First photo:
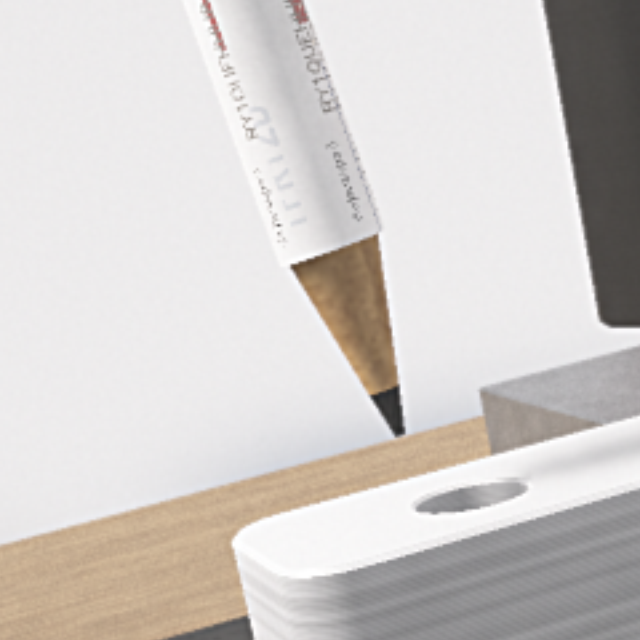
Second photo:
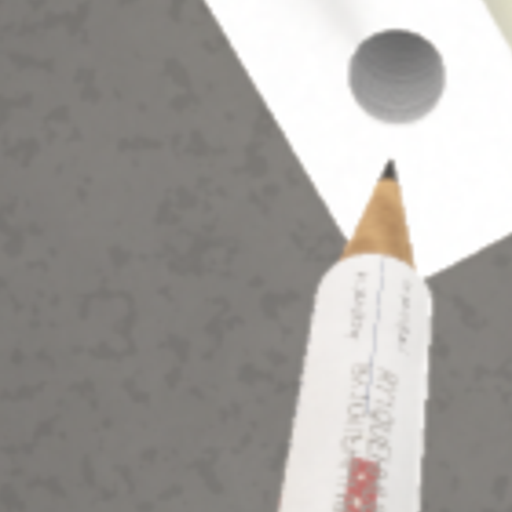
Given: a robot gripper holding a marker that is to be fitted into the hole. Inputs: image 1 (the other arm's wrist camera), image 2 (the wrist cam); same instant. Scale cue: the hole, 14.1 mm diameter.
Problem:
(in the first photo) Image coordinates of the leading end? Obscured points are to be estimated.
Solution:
[400, 435]
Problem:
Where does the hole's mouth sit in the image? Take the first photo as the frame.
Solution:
[471, 495]
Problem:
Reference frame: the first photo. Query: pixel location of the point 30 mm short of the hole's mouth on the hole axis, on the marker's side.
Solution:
[424, 251]
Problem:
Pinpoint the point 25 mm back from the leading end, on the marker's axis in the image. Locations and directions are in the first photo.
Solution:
[329, 238]
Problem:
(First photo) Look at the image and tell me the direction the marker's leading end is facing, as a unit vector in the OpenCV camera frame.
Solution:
[0.33, 0.92, 0.22]
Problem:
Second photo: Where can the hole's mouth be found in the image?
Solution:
[396, 77]
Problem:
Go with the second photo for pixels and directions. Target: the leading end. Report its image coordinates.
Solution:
[391, 161]
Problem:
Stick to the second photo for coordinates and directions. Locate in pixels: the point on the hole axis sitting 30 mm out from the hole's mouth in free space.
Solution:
[383, 201]
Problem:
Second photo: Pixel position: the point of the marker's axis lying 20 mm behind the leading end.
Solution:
[377, 277]
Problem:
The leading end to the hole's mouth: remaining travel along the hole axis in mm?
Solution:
8.7 mm
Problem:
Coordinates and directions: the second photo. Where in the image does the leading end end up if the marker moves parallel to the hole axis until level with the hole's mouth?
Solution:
[394, 127]
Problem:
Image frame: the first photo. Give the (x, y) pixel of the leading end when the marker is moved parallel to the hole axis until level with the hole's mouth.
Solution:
[414, 503]
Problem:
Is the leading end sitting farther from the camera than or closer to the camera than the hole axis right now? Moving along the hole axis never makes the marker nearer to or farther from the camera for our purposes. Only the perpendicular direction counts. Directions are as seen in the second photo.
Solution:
Farther
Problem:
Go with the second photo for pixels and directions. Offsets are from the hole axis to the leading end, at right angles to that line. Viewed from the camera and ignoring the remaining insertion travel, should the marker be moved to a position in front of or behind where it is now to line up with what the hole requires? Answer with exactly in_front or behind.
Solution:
in_front
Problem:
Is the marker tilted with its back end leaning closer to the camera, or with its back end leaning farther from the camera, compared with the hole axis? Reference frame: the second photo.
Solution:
Farther
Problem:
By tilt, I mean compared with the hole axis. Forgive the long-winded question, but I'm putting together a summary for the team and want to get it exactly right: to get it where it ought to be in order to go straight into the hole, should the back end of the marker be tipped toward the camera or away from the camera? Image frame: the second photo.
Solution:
Toward
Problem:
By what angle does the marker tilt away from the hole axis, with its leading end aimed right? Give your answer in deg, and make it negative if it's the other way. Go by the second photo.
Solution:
+1
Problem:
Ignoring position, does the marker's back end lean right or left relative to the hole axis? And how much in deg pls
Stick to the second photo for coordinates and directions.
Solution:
1 degree left
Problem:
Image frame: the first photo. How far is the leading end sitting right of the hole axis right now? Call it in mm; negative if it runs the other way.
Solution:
-7.1
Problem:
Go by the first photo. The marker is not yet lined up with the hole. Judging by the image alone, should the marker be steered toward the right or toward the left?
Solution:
Toward the right
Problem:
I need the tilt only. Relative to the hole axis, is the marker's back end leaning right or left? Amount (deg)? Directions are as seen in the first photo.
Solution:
8 degrees left
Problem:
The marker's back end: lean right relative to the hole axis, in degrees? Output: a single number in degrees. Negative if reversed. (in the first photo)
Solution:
-8
